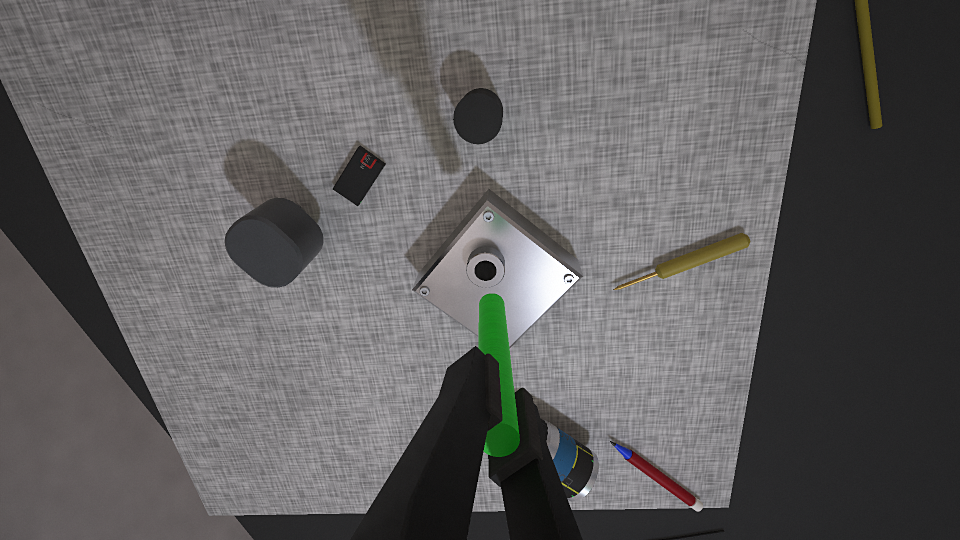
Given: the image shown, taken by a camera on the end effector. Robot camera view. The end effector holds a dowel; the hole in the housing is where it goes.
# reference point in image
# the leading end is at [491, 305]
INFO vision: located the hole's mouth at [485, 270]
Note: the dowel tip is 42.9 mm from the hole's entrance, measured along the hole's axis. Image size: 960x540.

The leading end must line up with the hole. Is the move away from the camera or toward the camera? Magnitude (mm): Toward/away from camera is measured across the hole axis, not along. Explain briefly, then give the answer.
Leading end at [491, 305], hole at [485, 270]
Gap along the axis ≈ 42.9 mm
Pushed straight in, it lands at [494, 263]
Its miss has a component of 7.8 px toward the camera
Scale that way ≈ 1.77 px/mm
Offset = 7.8 / 1.77 = 4.4 mm
Answer: Away, 4.4 mm
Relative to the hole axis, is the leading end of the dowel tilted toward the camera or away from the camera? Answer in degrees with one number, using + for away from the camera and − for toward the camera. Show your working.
If it were straight, the dowel would be seen about 29° from end-on
It's seen about 25° from end-on
Its back end leans 29 - 25 = 4° toward the camera, so its leading end points away from the camera
Answer: +4
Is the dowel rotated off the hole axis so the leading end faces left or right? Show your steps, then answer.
Leading end at [491, 305]
50 mm back along its center line: [495, 368]
If it were straight, that would be at [486, 378]
The difference has a component of 7.6 px right
At about 3.0 px/mm, that's 7.6 / 3.0 = 2.5 mm
Its back end leans asin(2.5 / 50) = 3° that way, so its leading end points left
Answer: Left
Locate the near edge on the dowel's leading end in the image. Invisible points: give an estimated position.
[492, 293]
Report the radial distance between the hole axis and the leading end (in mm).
6.2 mm
